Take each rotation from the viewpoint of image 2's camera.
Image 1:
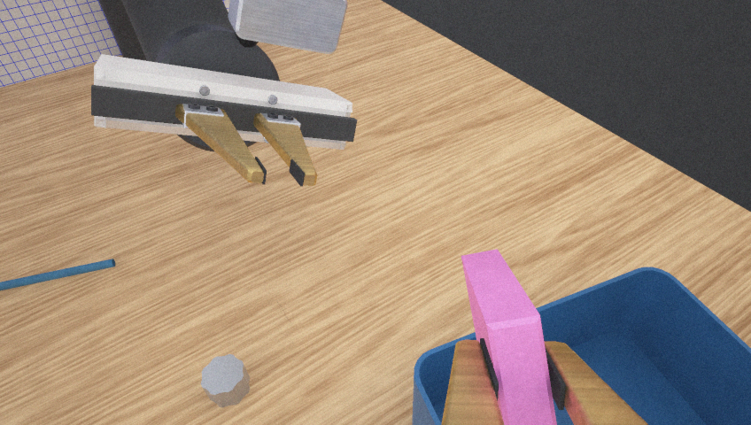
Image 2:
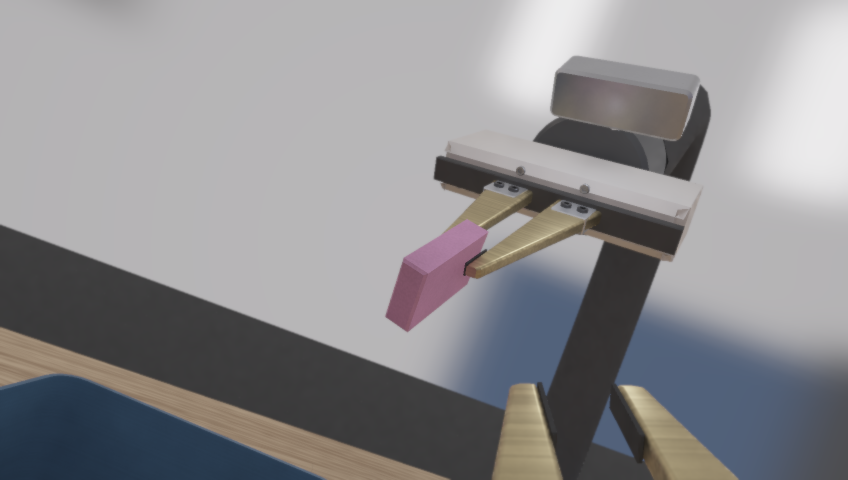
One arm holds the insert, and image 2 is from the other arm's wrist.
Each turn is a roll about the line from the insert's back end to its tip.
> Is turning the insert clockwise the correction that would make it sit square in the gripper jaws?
no
